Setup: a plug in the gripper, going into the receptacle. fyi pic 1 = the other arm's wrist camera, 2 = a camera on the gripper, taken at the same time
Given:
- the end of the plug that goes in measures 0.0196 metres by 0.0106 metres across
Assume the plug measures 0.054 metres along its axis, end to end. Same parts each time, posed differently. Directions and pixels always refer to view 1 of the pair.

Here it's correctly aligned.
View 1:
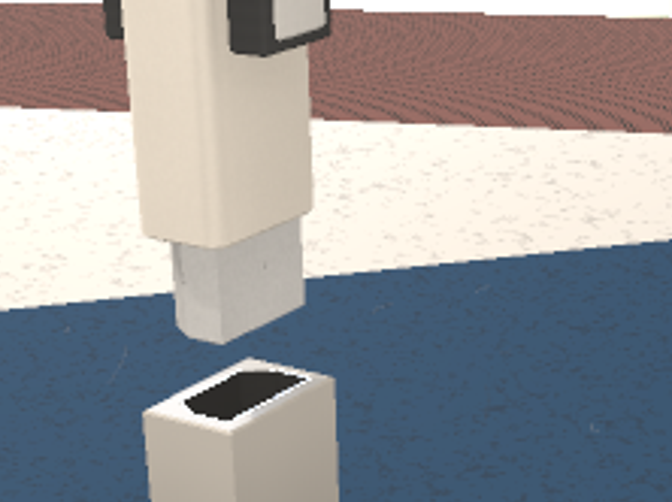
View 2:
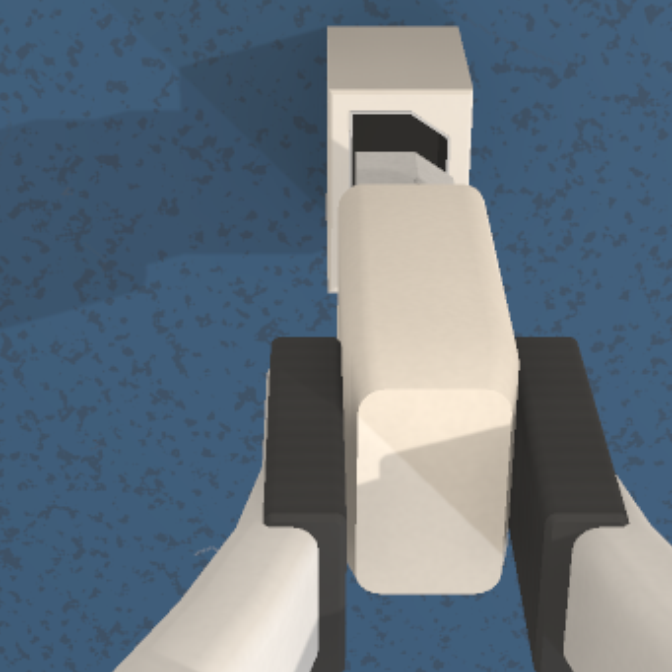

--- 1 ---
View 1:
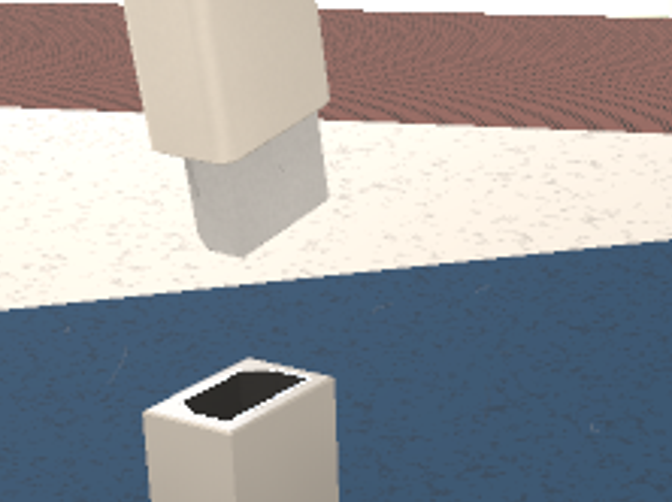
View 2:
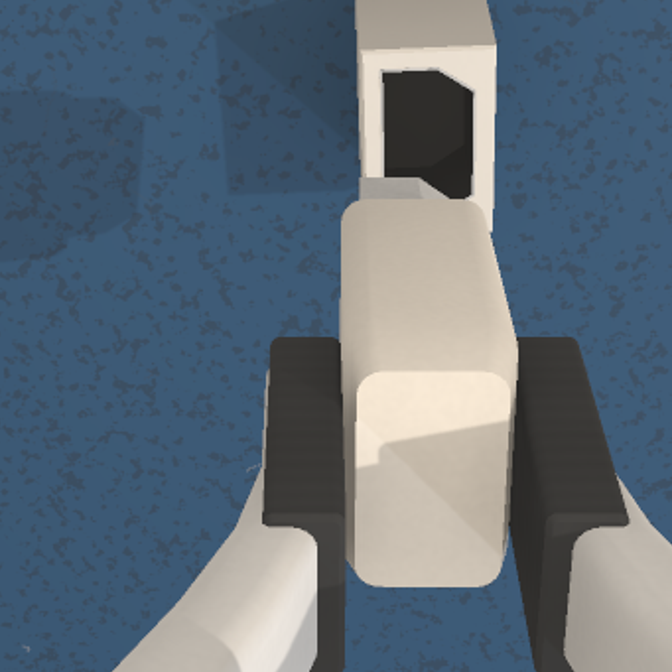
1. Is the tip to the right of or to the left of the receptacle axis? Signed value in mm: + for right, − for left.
4
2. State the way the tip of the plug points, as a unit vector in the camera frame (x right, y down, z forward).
[0.12, 0.76, 0.64]
